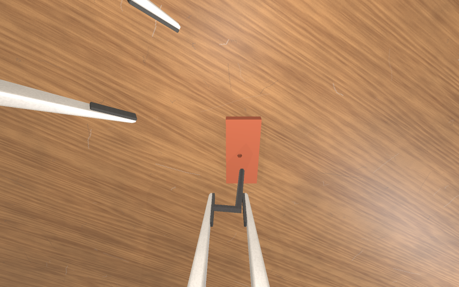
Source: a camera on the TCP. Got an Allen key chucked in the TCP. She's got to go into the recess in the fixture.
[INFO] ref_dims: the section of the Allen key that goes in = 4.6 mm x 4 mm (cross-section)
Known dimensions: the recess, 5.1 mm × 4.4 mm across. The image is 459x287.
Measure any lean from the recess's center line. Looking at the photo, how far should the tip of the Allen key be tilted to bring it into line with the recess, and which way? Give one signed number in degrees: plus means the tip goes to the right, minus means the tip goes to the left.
-6°

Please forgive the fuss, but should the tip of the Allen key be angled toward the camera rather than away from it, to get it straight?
Yes

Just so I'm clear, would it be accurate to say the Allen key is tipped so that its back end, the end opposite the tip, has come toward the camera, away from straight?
Yes
